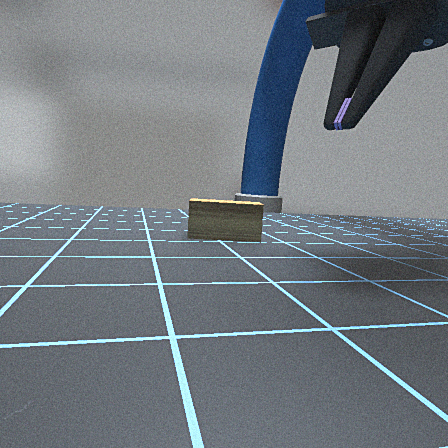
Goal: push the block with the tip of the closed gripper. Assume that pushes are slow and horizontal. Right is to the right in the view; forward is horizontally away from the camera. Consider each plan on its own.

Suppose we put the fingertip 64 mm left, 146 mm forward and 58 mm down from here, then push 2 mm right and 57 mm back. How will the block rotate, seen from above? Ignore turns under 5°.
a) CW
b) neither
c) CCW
c

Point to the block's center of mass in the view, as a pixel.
[224, 219]

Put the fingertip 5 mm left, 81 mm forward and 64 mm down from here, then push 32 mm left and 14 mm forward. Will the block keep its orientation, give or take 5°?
Yes

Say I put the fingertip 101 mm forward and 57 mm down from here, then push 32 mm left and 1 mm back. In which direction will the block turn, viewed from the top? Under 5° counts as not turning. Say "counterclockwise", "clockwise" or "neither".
neither

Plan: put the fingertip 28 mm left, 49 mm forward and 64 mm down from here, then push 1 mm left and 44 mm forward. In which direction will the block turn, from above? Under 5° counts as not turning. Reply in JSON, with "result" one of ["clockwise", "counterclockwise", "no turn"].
{"result": "counterclockwise"}

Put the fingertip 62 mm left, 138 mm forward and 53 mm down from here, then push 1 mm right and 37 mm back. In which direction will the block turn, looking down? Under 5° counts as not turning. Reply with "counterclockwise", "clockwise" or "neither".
counterclockwise

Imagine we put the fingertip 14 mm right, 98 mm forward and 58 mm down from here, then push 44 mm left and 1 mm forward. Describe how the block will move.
It slides along with almost no turn.

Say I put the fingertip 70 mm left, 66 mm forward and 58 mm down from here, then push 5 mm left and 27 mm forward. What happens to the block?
It slides, and turns clockwise by about 40° (seen from above).

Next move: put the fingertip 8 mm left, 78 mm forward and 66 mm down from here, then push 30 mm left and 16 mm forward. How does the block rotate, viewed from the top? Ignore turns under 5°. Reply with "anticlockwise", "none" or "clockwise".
none
